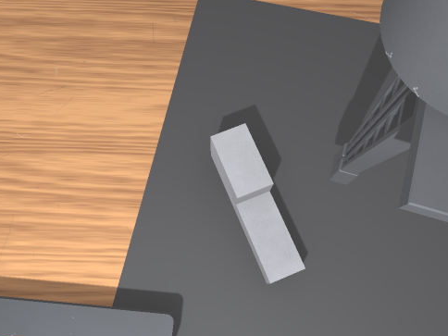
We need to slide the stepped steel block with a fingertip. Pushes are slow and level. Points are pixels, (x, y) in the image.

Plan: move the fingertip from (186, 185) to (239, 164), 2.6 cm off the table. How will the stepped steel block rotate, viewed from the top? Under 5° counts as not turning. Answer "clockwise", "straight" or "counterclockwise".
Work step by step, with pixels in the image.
In the image, it goes mostly right.
The center of mass is at (250, 194). Projected to the push's height, it's at (252, 189).
The push's line passes above the center of mass.
Pushing right, above the center of mass, turns it clockwise.
Answer: clockwise
